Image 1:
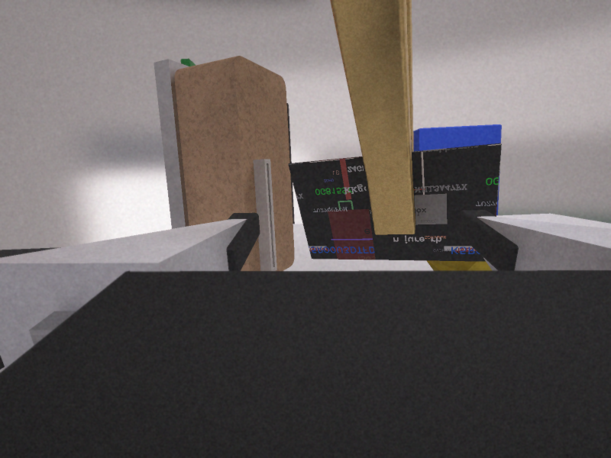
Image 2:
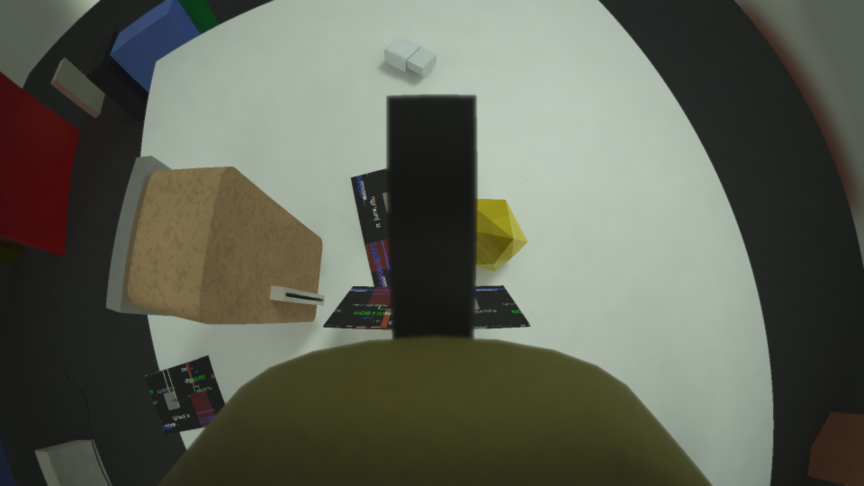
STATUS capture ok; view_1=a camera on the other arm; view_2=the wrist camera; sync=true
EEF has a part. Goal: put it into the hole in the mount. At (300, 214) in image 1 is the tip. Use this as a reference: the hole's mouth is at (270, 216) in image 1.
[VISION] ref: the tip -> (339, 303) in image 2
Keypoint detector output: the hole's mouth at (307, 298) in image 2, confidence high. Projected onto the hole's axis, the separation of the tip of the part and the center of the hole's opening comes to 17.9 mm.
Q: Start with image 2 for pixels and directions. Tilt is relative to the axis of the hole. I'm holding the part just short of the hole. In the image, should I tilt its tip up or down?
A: Up
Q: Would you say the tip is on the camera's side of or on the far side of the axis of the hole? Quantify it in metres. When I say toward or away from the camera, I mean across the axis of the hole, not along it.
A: camera's side, 0.0013 m
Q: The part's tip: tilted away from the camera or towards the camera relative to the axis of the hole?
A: away
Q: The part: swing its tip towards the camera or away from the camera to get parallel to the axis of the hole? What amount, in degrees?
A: towards, 2°
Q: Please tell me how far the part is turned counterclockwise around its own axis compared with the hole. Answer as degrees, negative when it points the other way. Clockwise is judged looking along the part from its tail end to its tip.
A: 23
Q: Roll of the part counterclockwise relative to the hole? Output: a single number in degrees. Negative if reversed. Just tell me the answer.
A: 23
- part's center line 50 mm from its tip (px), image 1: (405, 211)
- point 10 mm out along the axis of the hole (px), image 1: (287, 216)
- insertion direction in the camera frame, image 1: [-0.91, -0.02, 0.42]
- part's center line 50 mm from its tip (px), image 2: (441, 304)
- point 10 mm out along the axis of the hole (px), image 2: (325, 299)
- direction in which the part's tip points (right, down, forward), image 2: [-1.00, 0.01, 0.00]
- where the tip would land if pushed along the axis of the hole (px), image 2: (306, 300)
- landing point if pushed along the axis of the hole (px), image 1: (269, 214)
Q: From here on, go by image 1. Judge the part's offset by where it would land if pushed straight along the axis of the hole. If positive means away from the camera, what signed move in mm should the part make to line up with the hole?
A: +1.3 mm
